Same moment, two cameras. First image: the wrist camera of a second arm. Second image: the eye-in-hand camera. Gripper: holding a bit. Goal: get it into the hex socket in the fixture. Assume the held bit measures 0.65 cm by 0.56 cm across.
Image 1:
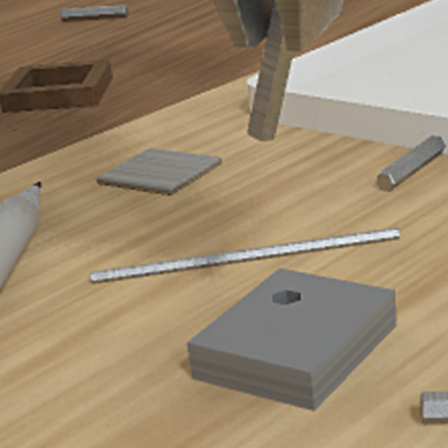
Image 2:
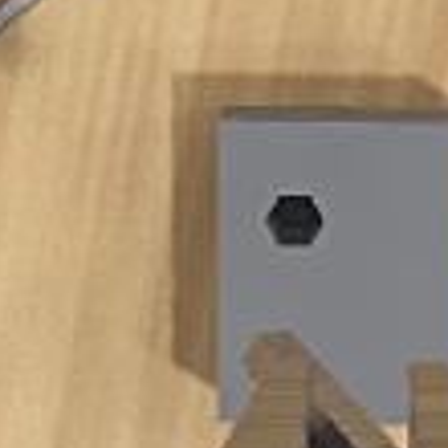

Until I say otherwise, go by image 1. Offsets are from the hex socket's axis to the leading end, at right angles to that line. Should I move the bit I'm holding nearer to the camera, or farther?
I should move it farther.
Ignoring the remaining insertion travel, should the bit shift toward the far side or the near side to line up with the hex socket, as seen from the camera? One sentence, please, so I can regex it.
It should shift toward the far side.
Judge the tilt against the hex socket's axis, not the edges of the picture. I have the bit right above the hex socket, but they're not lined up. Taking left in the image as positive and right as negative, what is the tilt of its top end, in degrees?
-16°
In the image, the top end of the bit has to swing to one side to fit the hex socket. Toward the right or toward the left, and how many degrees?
Toward the left, 16°
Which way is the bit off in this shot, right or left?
It's off to the left.
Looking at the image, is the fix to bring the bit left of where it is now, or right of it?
The fix is to bring it right.
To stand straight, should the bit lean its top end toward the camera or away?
away
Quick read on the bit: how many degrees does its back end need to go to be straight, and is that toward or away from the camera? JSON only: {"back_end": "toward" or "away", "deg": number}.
{"back_end": "away", "deg": 9}
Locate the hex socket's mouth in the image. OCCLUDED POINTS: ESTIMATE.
[286, 297]
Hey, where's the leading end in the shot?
[260, 134]
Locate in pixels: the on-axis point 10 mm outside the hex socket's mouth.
[282, 257]
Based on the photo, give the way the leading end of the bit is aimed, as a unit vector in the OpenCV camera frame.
[-0.21, 0.76, 0.62]
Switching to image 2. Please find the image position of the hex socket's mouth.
[294, 221]
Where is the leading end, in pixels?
[272, 358]
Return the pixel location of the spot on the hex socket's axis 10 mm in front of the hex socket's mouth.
[290, 245]
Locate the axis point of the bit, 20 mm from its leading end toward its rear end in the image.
[334, 432]
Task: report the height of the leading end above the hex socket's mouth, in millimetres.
38.8 mm
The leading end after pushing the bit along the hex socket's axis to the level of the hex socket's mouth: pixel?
[291, 243]
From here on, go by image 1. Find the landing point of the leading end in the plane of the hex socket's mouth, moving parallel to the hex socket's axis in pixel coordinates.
[278, 302]
